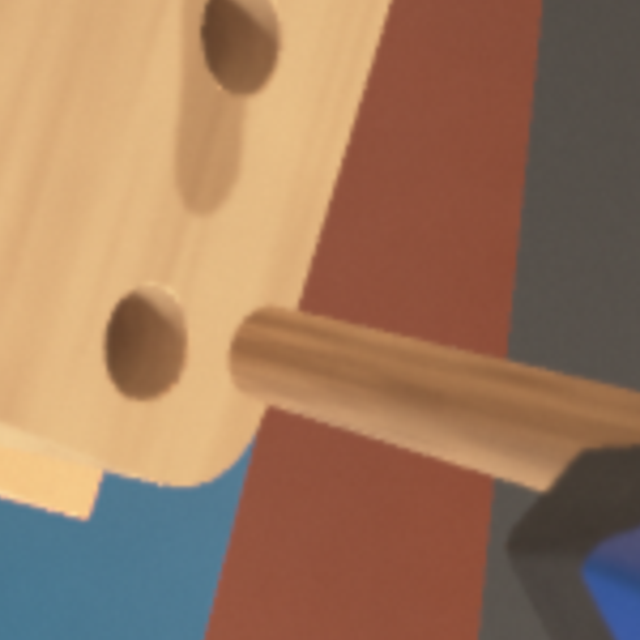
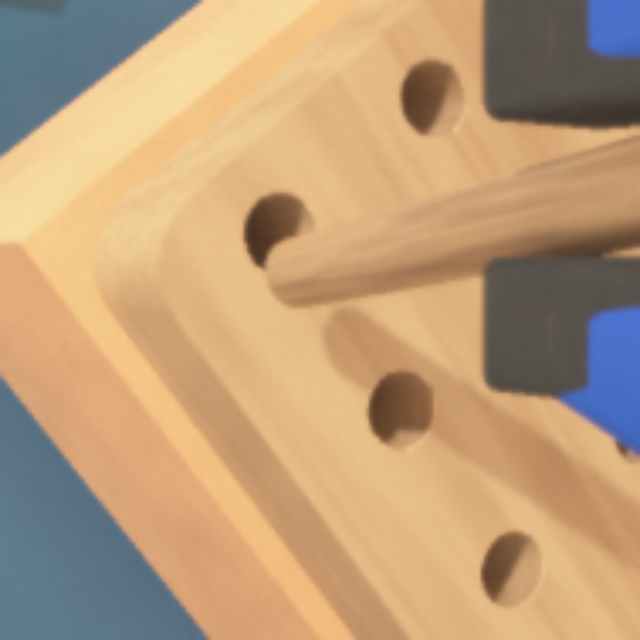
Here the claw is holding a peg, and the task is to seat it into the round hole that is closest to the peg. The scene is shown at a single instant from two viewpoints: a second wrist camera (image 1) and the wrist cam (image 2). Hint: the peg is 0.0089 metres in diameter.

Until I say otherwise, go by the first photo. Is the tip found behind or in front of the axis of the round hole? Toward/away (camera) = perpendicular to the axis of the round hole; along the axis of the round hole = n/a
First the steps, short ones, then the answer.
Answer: The first photo: tip at (265, 353), round hole at (148, 343)
The second photo: tip at (297, 273), round hole at (281, 234)
Let g be the gap along the axis, d the offset away from the first photo's camera, and s the offset downward in the first photo
s ≈ -0.6 mm
In the first photo it looks 10.9 mm out along the axis: 0.69 g + 0.72 d = 10.9
In the second photo it looks 1.9 mm out along the axis: 0.48 g - 0.55 d - 0.68 s = 1.9
Solving: g = 9.7 mm, d = 5.8 mm
So: Behind
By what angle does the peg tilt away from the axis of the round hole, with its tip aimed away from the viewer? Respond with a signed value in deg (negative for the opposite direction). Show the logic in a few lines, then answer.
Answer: If it were straight, the peg would be seen about 48° from end-on
It's seen about 42° from end-on
Its rear end leans 48 - 42 = 6° toward the viewer, so its tip points away from the viewer
So: 6
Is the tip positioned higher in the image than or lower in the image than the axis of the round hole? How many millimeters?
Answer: Higher, 0.6 mm
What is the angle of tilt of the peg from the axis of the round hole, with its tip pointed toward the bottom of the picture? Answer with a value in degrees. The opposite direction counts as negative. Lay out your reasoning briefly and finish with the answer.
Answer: Tip at (265, 353)
30 mm back along its center line: (512, 421)
If it were straight, that would be at (544, 391)
The difference has a component of 34.2 px toward the bottom of the picture
At about 12.82 px/mm, that's 34.2 / 12.82 = 2.7 mm
Its rear end leans asin(2.7 / 30) = 5° that way, so its tip points toward the top of the picture
So: -5
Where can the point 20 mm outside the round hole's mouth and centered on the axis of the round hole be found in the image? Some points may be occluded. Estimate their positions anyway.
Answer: (308, 365)
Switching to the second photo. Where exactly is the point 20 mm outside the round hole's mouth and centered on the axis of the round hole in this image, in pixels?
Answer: (363, 233)
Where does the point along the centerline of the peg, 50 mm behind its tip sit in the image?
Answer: (585, 204)
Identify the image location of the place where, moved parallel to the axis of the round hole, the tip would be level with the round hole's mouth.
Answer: (260, 271)
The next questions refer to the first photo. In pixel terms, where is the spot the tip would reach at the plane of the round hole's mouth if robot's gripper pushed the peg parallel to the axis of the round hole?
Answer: (191, 343)
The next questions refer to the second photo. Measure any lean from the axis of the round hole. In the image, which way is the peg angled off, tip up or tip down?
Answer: Tip down
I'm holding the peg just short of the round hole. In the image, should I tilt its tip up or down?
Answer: Up
